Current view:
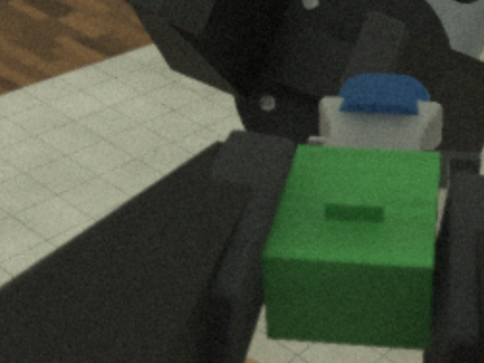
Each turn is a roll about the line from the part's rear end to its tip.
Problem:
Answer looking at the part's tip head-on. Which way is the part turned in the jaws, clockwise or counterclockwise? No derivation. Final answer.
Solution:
Clockwise
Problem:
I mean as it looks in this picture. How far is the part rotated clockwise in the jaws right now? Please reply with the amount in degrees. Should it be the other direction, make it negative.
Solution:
-9
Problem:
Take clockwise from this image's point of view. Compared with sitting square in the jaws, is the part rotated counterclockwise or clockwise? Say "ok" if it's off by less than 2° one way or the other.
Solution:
Counterclockwise
